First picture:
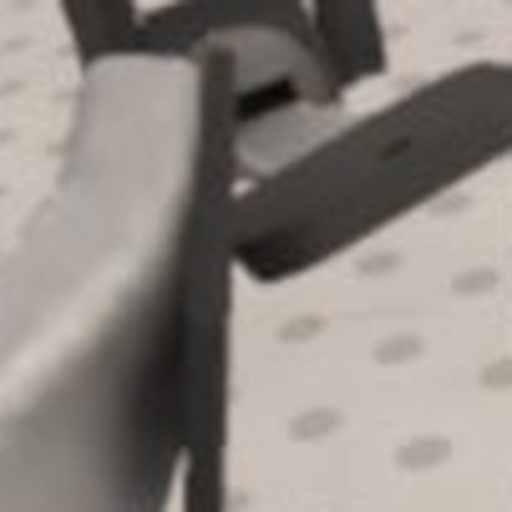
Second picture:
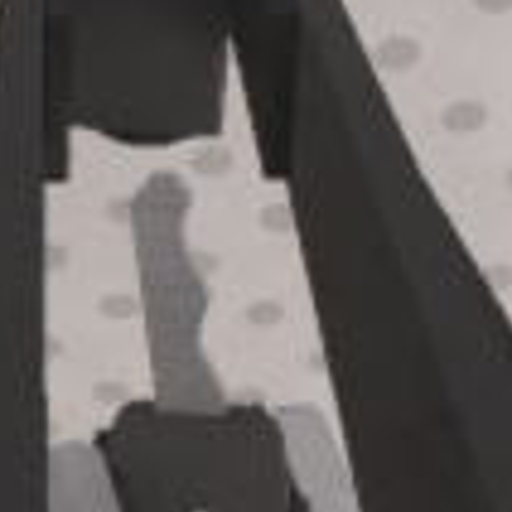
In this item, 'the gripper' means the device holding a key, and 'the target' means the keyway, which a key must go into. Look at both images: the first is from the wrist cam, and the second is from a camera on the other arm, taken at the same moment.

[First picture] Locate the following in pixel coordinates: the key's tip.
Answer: (276, 126)
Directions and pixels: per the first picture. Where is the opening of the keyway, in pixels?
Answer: (248, 105)
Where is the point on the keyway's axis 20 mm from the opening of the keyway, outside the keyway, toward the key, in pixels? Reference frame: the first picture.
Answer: (264, 161)
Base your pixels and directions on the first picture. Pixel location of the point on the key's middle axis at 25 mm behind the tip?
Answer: (328, 146)
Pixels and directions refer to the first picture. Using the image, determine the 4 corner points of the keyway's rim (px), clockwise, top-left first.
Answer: (196, 109), (290, 72), (301, 100), (207, 137)
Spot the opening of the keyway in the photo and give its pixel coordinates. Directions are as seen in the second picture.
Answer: (148, 106)
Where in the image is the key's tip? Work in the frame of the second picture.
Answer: (163, 175)
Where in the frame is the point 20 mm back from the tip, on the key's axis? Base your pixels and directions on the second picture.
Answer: (181, 323)
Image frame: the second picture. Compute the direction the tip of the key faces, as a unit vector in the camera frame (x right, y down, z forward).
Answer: [-0.13, -0.90, -0.41]
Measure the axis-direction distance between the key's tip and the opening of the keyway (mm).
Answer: 9.6
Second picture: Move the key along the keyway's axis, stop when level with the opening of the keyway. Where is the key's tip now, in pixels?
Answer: (164, 106)
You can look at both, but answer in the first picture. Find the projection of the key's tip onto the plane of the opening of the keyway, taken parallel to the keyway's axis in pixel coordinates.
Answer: (268, 100)
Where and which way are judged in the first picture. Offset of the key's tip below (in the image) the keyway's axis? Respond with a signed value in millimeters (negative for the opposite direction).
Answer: -0.4
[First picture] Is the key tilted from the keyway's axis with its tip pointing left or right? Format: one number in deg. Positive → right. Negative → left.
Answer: -4
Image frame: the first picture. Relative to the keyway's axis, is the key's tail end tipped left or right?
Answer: right
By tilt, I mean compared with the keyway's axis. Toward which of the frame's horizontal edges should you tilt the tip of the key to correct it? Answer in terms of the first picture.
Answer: Toward the top edge
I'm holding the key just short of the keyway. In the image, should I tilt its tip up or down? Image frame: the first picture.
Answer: Up
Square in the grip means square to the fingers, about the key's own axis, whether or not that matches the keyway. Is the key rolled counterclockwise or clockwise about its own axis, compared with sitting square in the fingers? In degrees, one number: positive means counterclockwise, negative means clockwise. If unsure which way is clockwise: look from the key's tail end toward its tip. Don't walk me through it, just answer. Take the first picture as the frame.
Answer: +31
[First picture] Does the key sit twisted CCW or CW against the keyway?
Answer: It sits twisted 7° CCW.
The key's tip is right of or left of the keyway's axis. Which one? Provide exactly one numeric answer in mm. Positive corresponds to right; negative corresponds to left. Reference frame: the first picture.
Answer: +1.8
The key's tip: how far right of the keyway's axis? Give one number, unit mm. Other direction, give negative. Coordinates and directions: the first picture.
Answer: +1.8
